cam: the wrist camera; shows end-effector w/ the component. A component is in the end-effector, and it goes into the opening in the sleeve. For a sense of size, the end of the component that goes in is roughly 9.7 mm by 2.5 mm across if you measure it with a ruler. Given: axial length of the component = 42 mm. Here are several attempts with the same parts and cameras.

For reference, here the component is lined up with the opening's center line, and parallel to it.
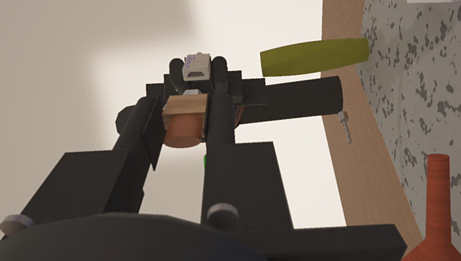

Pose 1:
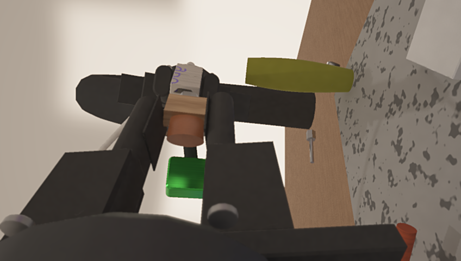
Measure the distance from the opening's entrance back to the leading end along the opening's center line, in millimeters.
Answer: 1.1 mm

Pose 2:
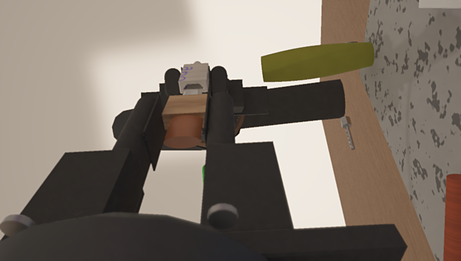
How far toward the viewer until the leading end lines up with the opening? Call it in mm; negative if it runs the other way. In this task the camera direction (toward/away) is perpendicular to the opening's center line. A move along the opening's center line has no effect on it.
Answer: -0.2
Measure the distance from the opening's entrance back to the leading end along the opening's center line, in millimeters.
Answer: 6.2 mm
